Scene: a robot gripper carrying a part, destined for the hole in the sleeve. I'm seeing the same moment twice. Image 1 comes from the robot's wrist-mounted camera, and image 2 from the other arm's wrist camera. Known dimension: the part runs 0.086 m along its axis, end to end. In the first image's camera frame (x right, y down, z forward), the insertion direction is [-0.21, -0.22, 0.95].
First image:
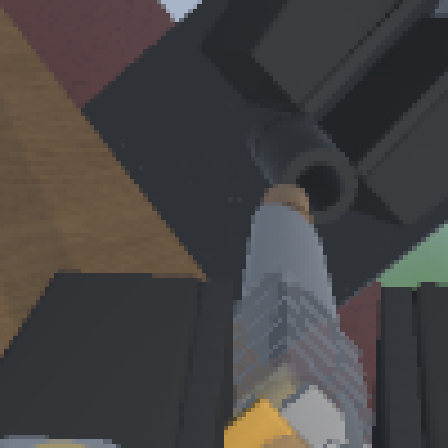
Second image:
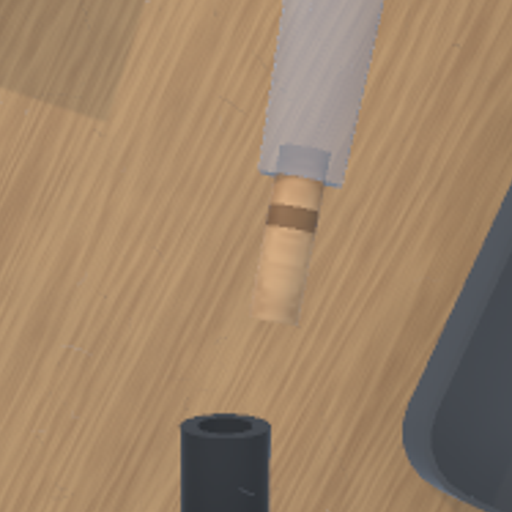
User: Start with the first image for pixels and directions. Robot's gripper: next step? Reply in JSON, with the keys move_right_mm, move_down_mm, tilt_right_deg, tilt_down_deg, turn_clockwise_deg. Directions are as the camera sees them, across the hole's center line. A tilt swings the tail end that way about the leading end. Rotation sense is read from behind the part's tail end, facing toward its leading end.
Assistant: {"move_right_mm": 6.2, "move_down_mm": 1.3, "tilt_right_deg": 10, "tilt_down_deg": 4, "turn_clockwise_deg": 0}
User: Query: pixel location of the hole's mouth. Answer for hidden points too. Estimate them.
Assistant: (319, 186)
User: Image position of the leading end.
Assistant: (285, 205)
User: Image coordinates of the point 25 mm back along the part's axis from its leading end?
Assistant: (288, 265)
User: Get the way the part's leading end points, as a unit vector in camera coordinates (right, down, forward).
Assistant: [-0.03, -0.15, 0.99]
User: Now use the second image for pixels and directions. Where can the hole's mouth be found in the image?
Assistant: (225, 425)
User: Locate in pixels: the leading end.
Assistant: (273, 320)
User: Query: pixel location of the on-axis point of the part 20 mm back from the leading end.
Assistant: (309, 129)
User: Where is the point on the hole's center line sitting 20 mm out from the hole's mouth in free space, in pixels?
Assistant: (226, 232)
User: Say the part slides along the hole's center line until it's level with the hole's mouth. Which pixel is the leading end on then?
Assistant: (271, 415)
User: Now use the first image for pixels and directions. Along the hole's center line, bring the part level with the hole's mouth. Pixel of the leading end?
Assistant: (268, 179)
